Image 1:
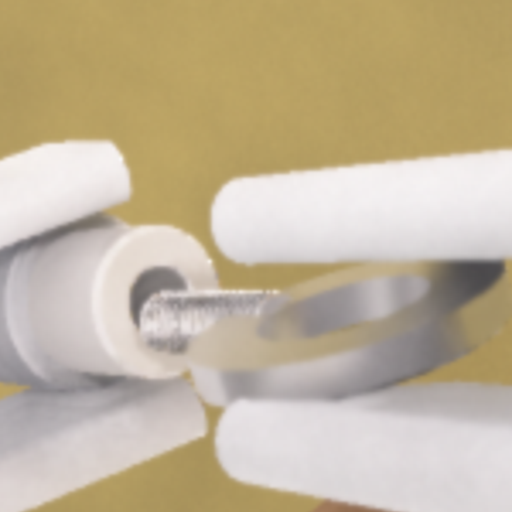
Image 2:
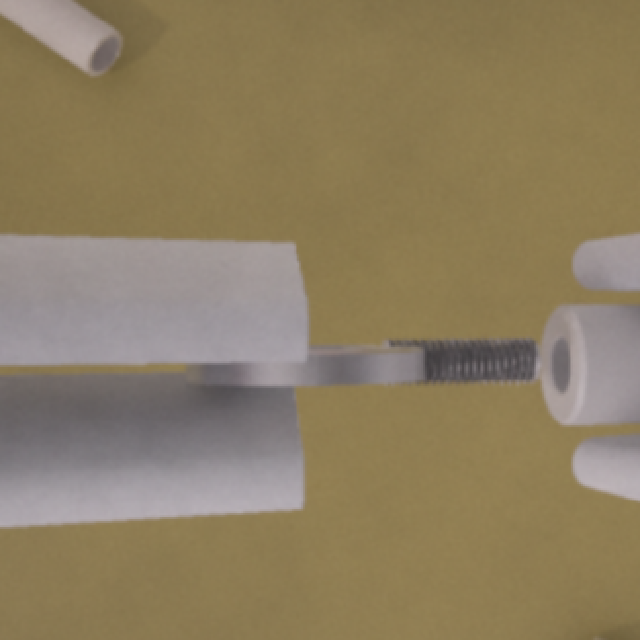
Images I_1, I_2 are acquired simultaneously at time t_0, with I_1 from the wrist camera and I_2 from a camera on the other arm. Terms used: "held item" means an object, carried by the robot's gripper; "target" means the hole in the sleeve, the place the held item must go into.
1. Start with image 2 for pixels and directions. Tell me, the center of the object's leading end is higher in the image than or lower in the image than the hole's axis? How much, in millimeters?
0.4 mm higher
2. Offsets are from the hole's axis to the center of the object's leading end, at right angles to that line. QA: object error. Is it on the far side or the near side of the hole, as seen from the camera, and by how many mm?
Near side, 2.2 mm
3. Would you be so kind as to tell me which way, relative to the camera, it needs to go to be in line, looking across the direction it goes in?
Away from the camera
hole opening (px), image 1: (161, 302)
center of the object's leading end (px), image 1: (163, 322)
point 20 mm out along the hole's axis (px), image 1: (357, 305)
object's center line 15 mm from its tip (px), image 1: (310, 326)
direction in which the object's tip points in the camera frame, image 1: [-0.50, 0.01, 0.87]
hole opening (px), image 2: (559, 365)
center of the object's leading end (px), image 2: (533, 360)
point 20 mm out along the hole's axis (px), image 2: (322, 368)
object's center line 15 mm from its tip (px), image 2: (350, 362)
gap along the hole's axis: 3.1 mm
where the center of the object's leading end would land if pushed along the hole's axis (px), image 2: (568, 360)
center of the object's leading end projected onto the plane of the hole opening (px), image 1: (138, 321)
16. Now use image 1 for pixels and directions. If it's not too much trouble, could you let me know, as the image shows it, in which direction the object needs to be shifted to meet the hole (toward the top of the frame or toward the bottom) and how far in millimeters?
Toward the top of the frame, 1.3 mm
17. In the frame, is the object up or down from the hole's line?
It's down from the line in the frame.
